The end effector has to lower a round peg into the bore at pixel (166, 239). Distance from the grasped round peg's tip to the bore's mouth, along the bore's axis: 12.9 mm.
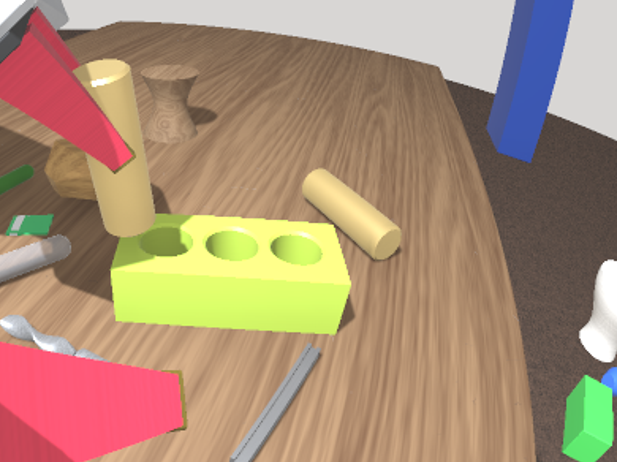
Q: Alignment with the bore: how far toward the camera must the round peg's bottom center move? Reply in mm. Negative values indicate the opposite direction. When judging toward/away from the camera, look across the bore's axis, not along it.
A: -1.0

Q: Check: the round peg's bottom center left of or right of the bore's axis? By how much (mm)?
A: 19.6 mm left

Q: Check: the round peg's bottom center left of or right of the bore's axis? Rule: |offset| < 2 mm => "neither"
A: Left

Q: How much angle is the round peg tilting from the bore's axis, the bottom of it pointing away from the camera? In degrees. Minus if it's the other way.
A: 6.7

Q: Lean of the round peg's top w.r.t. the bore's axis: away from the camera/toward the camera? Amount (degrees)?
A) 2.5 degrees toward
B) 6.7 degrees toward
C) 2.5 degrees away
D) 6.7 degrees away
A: B

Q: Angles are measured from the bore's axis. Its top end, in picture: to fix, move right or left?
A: right

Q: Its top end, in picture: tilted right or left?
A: left

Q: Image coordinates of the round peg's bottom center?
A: (130, 222)

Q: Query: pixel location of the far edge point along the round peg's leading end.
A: (130, 208)

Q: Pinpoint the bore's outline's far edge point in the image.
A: (165, 224)

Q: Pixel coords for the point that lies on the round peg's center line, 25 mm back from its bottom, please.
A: (122, 184)

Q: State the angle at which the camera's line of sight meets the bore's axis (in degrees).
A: 55.1

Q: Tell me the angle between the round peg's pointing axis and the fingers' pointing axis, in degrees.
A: 29.6

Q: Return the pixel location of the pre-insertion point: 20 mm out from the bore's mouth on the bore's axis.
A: (166, 208)

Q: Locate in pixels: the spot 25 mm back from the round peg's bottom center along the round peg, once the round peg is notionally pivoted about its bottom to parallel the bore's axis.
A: (127, 181)

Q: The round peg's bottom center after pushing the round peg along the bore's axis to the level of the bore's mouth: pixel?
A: (131, 241)
